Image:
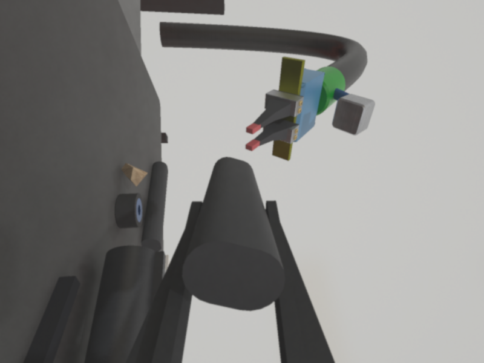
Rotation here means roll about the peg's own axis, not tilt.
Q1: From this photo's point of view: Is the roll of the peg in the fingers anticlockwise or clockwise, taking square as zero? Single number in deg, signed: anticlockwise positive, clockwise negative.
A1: -17
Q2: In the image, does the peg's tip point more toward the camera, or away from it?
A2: Away
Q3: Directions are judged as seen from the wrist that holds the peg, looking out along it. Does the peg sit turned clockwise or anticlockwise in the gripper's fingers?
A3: Clockwise
